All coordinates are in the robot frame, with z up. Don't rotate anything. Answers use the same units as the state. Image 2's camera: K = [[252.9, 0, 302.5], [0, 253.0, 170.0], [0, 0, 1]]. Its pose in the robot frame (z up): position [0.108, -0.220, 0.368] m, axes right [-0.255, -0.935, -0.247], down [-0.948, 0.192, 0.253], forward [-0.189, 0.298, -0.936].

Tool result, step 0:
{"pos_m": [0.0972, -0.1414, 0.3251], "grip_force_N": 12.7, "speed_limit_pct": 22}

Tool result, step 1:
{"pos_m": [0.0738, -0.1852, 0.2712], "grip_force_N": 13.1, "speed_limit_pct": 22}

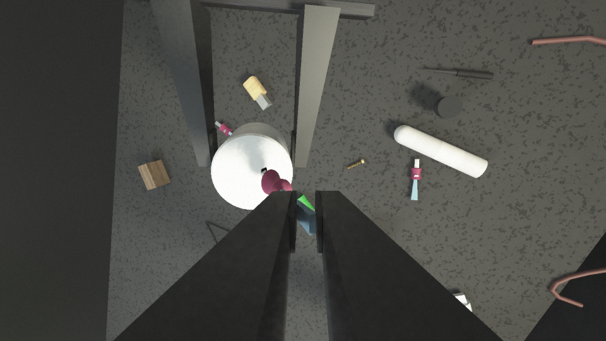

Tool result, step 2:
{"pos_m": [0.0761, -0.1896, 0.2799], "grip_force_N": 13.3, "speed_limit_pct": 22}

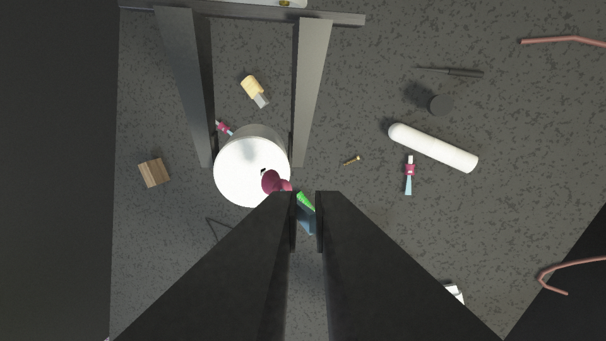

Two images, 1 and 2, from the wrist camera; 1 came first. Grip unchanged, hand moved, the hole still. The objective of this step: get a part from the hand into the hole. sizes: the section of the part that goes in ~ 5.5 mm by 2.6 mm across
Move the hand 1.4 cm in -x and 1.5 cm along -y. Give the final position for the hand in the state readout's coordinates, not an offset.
[0.0621, -0.2046, 0.2799]
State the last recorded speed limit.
22%
